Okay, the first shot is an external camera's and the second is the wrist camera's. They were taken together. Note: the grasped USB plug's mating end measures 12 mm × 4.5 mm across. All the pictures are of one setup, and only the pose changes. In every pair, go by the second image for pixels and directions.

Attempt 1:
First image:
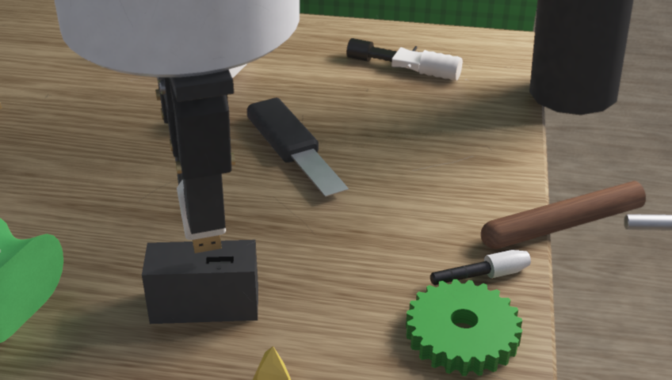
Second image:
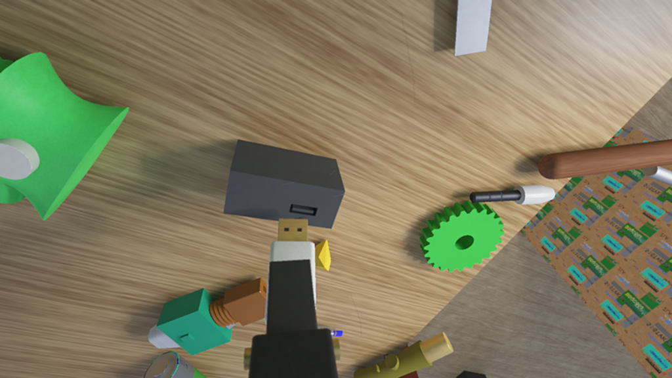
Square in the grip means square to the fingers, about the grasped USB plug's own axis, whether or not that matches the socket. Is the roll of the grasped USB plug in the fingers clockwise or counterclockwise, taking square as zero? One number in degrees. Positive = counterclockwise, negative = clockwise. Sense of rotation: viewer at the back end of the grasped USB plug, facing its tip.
-4

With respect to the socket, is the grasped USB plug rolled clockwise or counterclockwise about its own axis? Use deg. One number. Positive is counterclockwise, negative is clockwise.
11

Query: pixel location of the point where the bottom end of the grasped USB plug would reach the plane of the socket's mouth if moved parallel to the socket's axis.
x=292, y=209

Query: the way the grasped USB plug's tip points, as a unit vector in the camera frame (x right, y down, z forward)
[-0.07, -0.74, 0.67]

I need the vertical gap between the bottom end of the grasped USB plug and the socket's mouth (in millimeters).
8.4

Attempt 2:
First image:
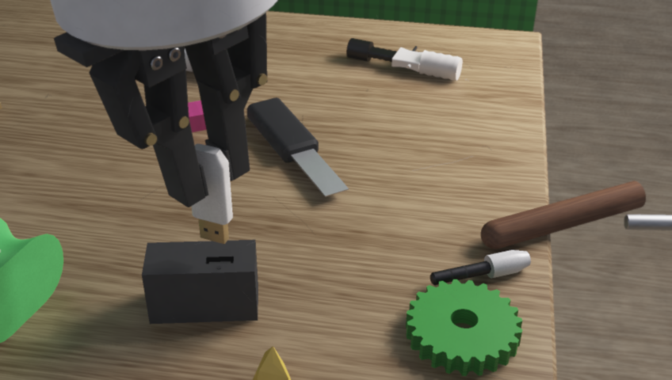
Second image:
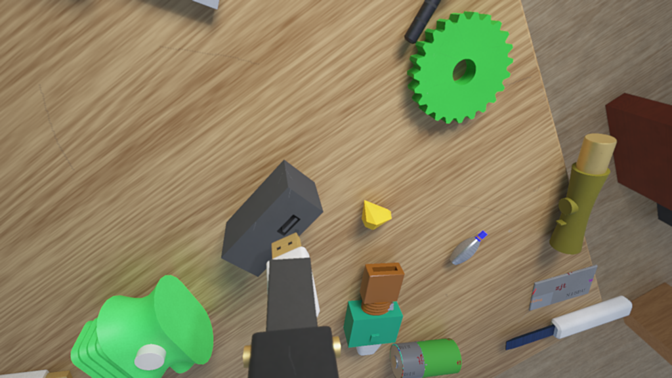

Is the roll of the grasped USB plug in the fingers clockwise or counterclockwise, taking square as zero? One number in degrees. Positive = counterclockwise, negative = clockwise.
24

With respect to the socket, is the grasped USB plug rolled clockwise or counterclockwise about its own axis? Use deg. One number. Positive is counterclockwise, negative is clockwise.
-24

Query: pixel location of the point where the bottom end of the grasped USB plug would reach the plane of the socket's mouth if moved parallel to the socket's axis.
x=284, y=226

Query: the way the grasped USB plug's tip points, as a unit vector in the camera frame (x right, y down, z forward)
[-0.21, -0.48, 0.85]

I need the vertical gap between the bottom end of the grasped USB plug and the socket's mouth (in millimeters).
11.5

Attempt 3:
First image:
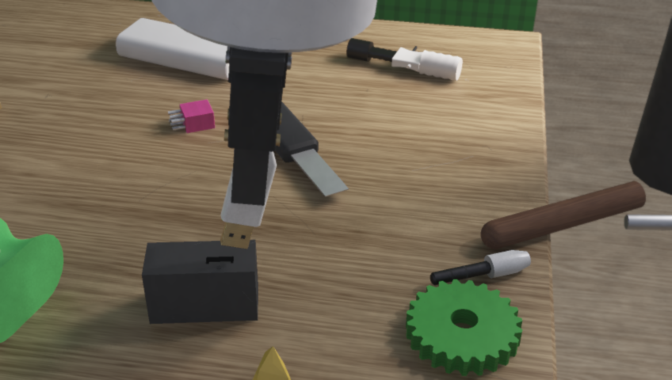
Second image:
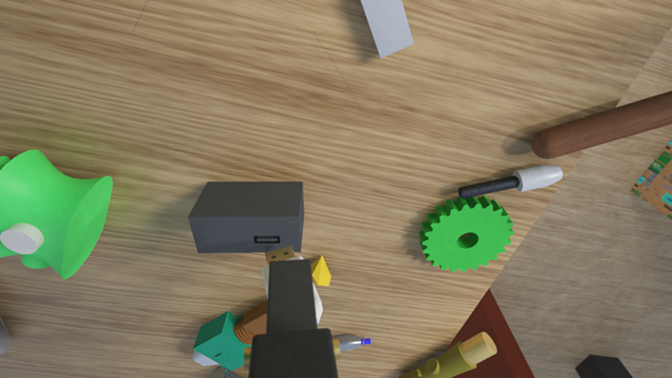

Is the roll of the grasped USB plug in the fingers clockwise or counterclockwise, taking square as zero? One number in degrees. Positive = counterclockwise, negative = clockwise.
7

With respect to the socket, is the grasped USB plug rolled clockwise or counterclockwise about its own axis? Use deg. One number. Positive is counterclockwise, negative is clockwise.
7

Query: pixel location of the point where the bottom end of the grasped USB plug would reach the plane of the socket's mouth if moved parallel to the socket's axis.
x=281, y=239

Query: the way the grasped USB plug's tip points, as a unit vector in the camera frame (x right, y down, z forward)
[-0.32, -0.32, 0.89]

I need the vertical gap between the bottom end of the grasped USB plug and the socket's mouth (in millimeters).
8.8

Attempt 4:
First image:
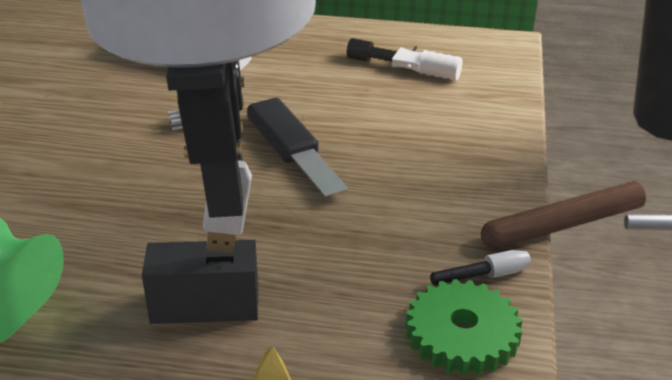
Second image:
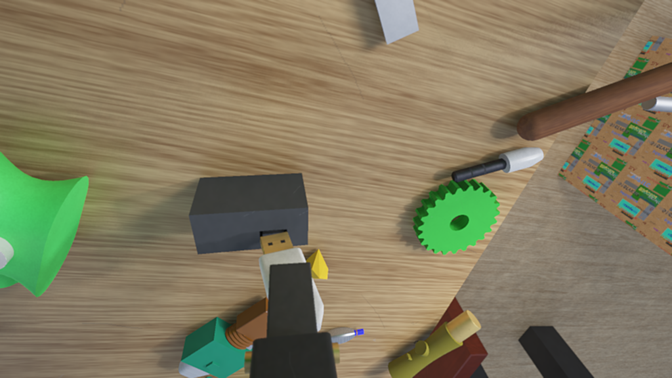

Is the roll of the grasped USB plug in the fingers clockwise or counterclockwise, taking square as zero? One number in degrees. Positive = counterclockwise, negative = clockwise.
0

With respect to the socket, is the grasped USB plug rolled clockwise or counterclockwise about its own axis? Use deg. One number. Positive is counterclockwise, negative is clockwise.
0

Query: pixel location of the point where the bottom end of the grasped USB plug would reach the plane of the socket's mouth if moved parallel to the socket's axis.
x=273, y=230

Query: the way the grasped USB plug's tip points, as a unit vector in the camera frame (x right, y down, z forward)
[-0.36, -0.53, 0.77]

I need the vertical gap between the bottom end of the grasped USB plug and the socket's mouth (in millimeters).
4.8

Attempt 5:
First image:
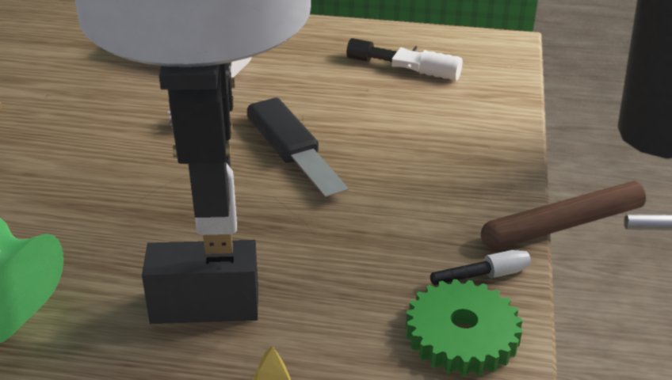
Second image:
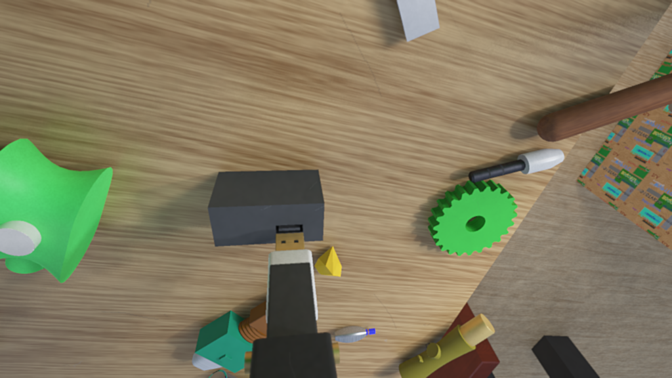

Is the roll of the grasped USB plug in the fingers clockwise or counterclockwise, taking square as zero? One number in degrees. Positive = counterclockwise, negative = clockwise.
0

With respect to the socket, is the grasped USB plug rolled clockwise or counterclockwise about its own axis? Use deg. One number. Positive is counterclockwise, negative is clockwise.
0

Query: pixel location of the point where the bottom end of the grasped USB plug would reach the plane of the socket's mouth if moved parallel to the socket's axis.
x=289, y=228

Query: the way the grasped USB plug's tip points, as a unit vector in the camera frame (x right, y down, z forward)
[-0.15, -0.54, 0.83]

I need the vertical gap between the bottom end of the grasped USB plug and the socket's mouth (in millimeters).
5.5

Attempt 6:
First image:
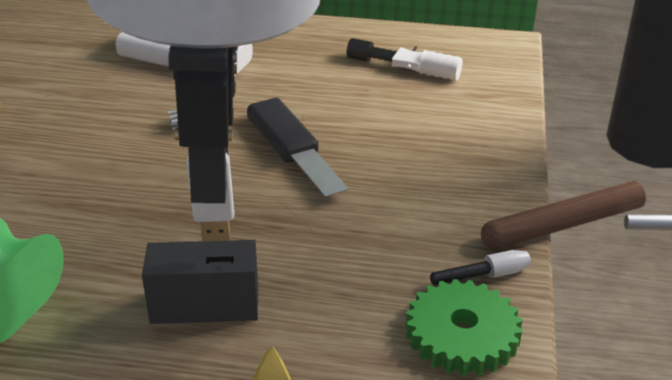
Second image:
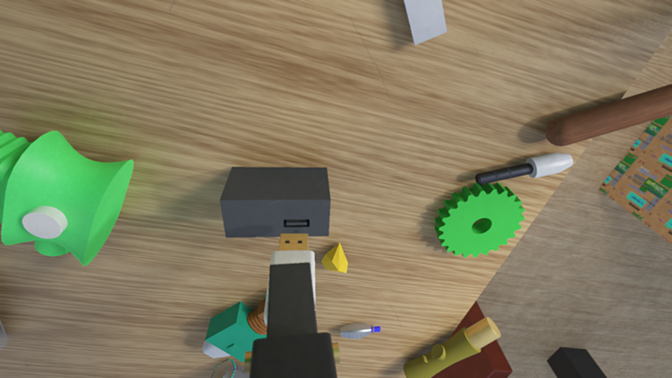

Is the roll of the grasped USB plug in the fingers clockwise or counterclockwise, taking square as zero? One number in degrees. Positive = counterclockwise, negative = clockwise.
0

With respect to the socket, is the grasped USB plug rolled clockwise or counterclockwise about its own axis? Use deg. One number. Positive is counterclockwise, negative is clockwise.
0

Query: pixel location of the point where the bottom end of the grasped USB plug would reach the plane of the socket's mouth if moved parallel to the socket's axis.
x=294, y=220

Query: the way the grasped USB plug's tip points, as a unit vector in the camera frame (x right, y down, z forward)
[-0.08, -0.54, 0.84]

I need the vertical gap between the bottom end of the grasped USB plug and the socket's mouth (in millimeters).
11.5
